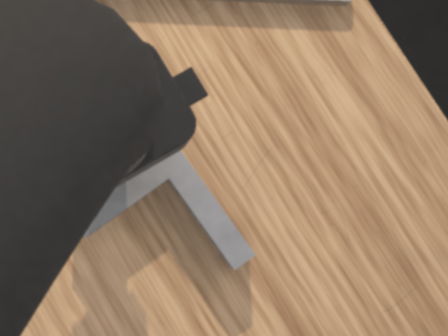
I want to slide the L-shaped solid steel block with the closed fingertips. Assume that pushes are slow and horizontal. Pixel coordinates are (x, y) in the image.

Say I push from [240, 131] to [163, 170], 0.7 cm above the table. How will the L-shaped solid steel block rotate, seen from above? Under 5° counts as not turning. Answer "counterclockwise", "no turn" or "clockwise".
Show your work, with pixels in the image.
In the image, it goes mostly left.
The center of mass is at [167, 202].
The push's line passes above the center of mass.
Pushing left, above the center of mass, turns it counterclockwise.
Answer: counterclockwise
